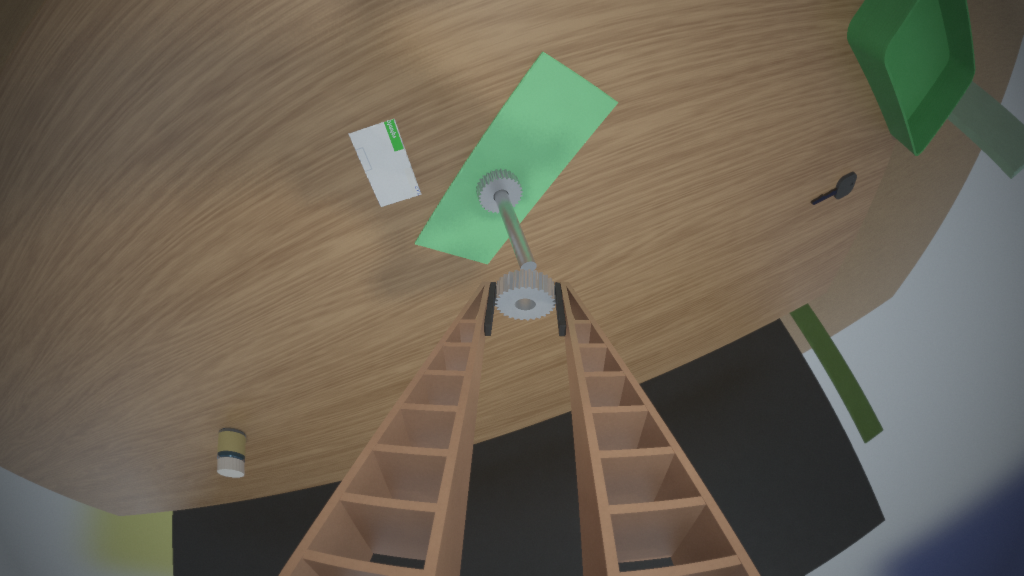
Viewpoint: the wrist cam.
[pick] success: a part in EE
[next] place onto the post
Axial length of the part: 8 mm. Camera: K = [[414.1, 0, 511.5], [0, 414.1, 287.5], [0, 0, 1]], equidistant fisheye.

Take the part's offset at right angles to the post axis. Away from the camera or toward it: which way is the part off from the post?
toward
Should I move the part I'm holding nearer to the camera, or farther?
I should move it farther.
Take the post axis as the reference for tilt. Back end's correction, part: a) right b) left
a
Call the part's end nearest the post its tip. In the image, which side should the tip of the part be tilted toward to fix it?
Left
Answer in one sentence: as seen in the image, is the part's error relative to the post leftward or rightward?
Its error is leftward.
